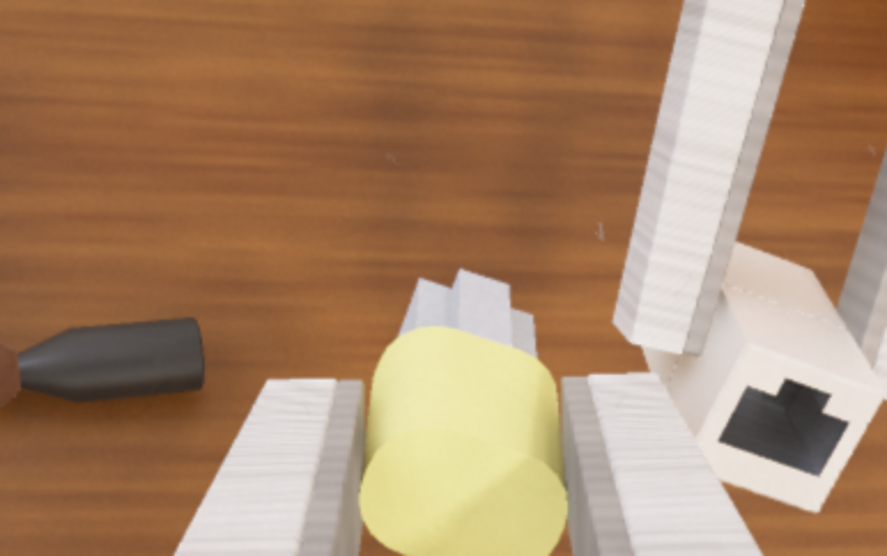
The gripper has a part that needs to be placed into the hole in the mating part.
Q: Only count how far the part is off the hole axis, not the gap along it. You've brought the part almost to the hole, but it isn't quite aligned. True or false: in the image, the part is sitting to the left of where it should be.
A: True

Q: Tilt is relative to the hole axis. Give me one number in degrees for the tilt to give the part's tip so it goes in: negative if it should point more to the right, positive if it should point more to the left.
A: +2°

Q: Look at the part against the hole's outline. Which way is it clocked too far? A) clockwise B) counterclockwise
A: B

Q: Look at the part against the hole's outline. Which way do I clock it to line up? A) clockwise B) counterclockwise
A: A

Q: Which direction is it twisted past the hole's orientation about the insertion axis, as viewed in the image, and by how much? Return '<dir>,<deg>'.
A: counterclockwise,3

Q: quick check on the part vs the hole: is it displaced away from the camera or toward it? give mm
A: toward the camera, 24 mm

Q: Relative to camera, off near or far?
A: Near

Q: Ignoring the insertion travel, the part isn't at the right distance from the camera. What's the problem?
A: It's too close to the camera.
